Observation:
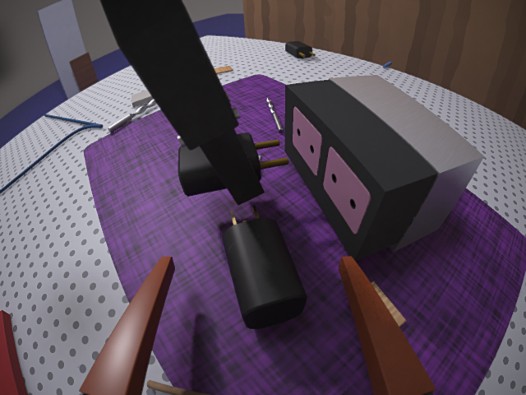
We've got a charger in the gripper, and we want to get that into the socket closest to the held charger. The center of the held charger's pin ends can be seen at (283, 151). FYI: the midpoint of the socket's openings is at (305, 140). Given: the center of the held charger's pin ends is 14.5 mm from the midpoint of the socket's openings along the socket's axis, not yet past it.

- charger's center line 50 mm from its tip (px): (202, 166)
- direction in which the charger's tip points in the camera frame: [0.97, -0.20, 0.12]
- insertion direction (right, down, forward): [0.95, -0.26, 0.18]
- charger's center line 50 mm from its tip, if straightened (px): (202, 171)
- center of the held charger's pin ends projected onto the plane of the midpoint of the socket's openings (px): (304, 146)
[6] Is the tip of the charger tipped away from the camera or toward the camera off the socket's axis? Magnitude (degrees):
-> toward, 4 deg
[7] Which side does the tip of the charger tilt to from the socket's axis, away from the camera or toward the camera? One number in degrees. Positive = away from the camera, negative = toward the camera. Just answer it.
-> -4
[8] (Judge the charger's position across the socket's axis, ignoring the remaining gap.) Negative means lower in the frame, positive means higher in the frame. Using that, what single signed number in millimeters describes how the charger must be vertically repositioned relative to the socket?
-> +4 mm
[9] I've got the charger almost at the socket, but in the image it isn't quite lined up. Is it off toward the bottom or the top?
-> bottom
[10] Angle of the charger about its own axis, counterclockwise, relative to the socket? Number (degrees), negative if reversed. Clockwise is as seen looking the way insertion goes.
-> 0
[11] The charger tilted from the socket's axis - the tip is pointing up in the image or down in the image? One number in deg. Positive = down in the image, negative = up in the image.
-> 3
